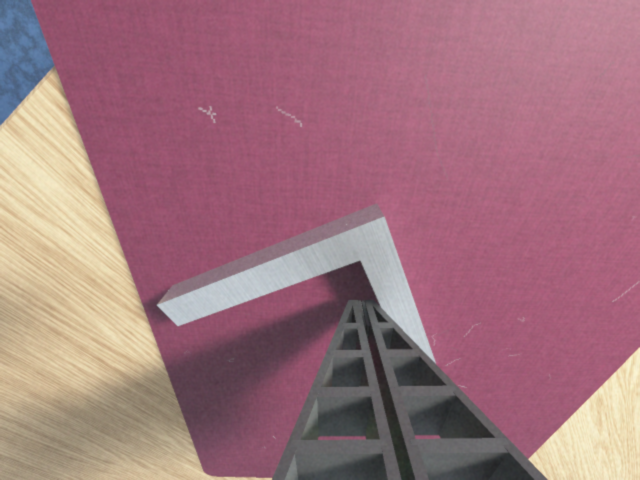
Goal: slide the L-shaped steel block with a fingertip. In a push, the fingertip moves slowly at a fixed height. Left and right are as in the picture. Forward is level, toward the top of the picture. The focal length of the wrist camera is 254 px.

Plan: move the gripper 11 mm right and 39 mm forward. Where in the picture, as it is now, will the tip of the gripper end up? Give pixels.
(392, 240)

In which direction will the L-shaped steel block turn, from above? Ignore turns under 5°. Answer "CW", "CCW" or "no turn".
CCW

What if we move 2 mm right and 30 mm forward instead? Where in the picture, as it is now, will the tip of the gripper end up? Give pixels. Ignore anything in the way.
(370, 258)

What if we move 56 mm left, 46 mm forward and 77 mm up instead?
(103, 434)

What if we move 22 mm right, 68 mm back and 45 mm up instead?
(408, 478)

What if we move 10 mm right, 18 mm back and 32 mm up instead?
(389, 388)
